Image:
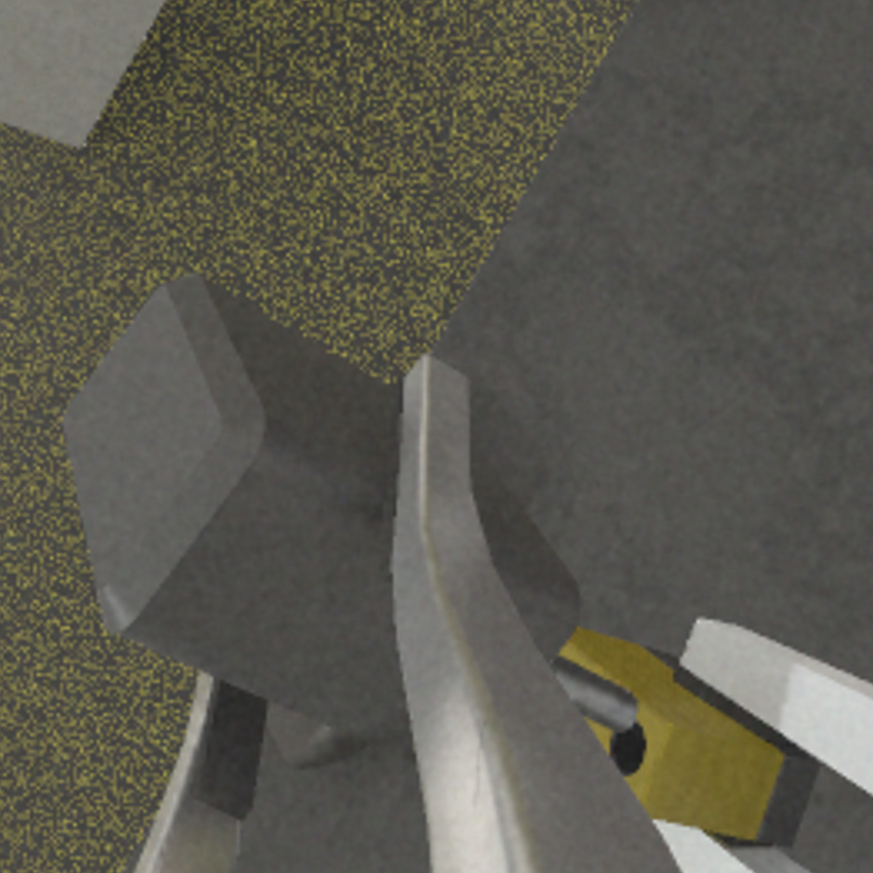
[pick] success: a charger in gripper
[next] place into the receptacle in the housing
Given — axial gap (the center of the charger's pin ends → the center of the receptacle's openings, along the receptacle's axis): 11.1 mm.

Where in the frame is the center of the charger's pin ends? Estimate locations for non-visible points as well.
(585, 654)
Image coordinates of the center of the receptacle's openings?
(581, 706)
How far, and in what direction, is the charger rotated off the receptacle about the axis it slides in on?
13 degrees clockwise
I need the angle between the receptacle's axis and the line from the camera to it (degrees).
49°
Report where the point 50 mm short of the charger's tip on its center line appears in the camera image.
(244, 478)
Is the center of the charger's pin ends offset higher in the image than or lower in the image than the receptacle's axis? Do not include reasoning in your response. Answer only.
higher
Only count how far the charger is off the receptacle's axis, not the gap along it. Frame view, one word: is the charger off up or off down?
up
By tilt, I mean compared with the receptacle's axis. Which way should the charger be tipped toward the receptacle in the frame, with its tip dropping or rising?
rising
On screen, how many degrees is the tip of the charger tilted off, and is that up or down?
8°, down
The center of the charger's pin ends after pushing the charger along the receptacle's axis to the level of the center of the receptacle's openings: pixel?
(655, 674)
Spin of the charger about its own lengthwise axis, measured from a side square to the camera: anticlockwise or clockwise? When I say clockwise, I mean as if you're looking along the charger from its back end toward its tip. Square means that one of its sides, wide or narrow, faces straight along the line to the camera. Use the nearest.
clockwise
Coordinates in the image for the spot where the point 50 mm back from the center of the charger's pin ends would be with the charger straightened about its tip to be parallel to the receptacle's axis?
(205, 548)
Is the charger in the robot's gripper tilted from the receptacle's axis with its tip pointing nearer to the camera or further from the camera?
further
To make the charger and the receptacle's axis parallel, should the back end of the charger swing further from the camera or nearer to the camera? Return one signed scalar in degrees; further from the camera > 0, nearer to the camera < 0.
3
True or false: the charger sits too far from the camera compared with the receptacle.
False
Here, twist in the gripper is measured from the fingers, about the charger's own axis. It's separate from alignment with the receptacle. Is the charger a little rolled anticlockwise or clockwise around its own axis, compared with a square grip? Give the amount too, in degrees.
anticlockwise, 17°
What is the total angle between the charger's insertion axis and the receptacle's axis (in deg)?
9°
